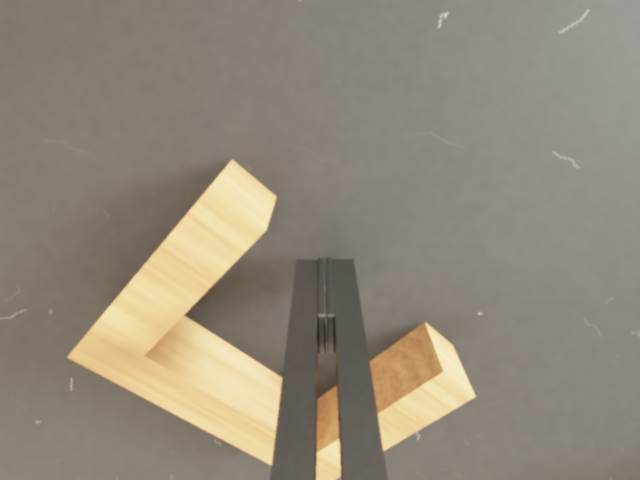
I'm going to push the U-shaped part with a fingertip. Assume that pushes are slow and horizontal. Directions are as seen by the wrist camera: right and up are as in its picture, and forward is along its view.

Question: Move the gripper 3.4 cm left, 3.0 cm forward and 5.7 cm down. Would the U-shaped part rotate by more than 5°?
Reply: No.

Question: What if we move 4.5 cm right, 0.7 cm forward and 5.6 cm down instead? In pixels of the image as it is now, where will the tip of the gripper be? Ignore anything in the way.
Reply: (454, 433)

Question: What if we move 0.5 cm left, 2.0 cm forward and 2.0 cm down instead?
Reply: (310, 321)

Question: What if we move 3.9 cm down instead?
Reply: (325, 393)
